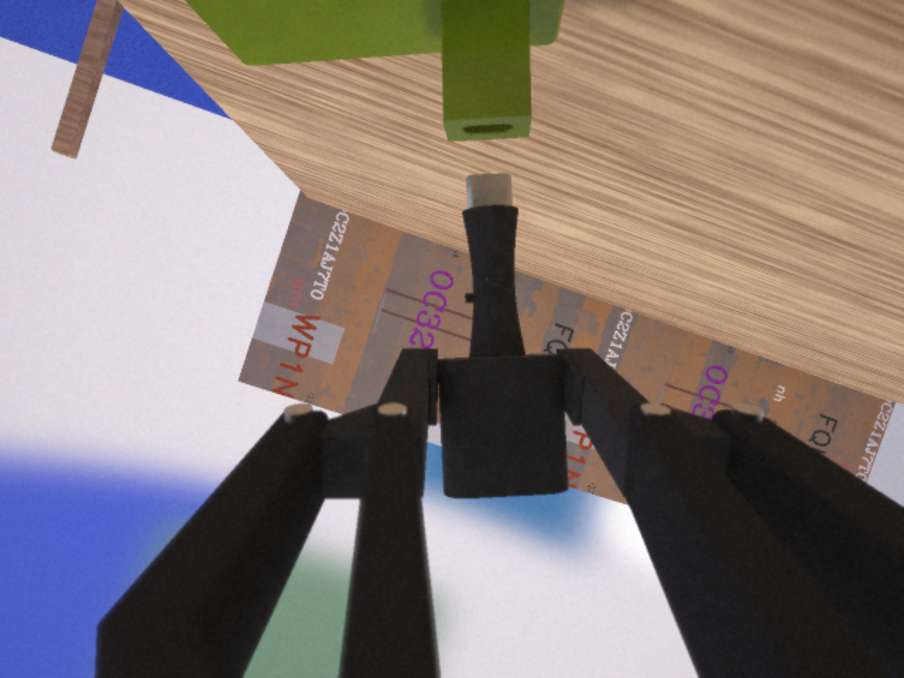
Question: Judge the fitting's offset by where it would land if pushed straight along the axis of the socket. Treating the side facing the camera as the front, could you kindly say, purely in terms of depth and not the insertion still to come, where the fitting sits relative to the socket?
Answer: In front of it

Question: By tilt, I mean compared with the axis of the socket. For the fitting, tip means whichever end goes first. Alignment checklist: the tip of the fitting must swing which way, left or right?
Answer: right

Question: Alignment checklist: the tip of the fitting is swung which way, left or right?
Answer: left

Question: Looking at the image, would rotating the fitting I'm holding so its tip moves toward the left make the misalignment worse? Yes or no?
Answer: Yes
